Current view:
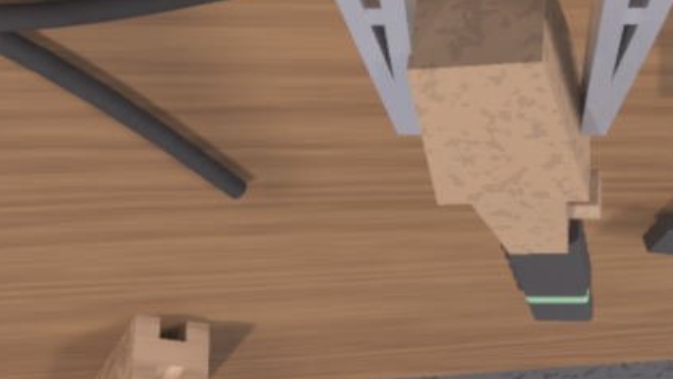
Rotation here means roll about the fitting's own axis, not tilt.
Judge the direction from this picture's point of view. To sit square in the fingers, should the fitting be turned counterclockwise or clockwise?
counterclockwise
